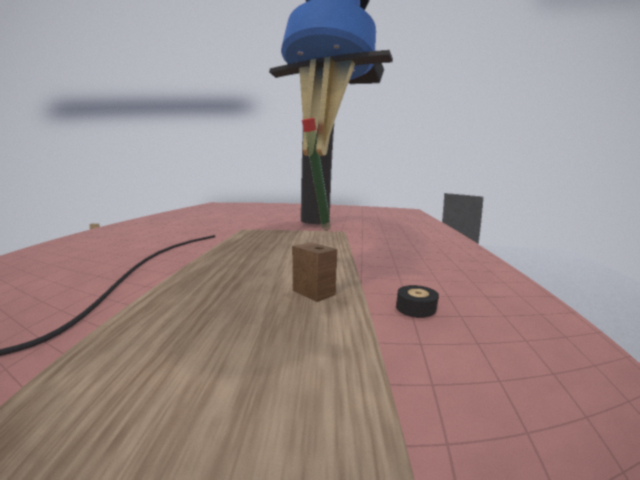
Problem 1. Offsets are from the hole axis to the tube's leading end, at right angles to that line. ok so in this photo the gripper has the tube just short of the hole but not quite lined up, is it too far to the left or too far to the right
too far to the right

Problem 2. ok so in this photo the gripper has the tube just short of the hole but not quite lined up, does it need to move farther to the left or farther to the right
farther to the left

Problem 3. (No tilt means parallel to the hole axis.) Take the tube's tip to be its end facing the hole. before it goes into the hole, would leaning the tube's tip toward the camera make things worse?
no

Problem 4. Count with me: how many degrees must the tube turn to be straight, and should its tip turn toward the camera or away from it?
18.6 degrees, toward the camera.

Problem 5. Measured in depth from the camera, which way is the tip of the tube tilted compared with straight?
Away from the camera

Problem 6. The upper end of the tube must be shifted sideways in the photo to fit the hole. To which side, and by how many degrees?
Right, 9.8°

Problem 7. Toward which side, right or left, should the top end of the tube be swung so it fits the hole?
right
